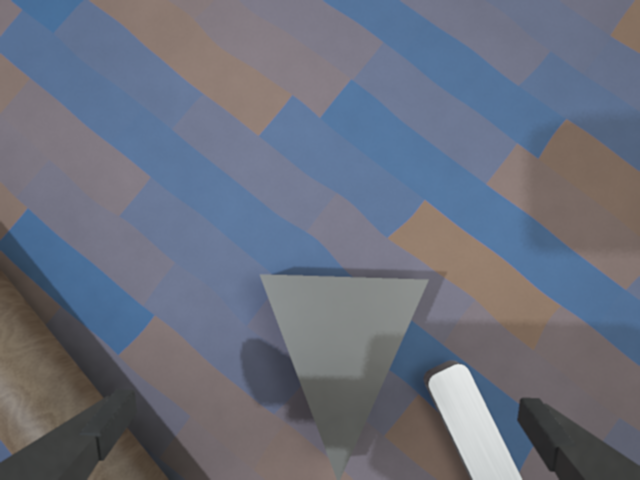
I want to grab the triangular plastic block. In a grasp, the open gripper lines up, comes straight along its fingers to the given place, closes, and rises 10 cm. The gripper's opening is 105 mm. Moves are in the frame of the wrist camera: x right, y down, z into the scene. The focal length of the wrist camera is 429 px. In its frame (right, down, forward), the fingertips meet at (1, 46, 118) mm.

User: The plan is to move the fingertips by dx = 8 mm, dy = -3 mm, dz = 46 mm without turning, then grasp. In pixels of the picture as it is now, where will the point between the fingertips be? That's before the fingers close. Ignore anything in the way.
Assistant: (343, 350)

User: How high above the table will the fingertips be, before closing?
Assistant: 10 mm

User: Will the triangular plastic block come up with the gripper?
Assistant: Yes

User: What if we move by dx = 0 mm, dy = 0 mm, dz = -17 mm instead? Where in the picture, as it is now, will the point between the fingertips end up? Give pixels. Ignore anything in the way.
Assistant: (325, 432)

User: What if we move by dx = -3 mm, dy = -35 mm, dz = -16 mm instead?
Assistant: (313, 285)

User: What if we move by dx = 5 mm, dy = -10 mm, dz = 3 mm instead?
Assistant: (341, 363)
